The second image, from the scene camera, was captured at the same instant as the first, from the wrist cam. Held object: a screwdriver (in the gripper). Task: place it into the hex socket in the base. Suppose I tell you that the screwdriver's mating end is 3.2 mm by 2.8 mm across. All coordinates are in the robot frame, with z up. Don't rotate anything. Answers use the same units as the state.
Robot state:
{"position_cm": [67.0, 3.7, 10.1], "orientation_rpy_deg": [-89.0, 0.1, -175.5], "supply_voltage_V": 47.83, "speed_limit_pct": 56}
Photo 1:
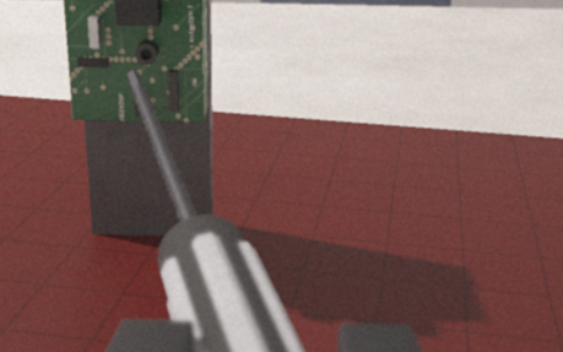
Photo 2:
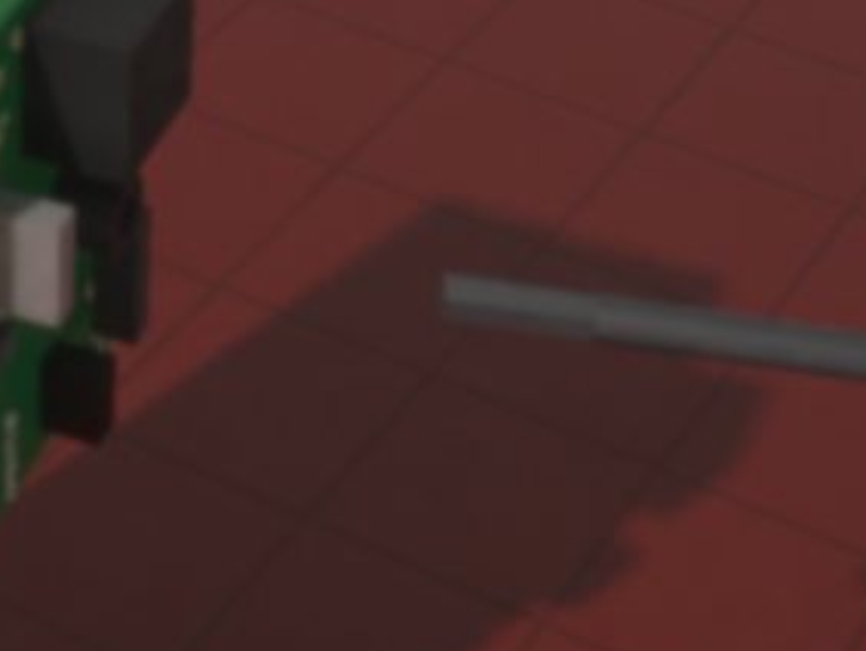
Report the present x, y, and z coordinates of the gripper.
[67.0, 3.7, 10.1]
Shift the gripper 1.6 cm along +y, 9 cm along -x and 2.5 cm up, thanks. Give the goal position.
[58.0, 5.3, 12.6]
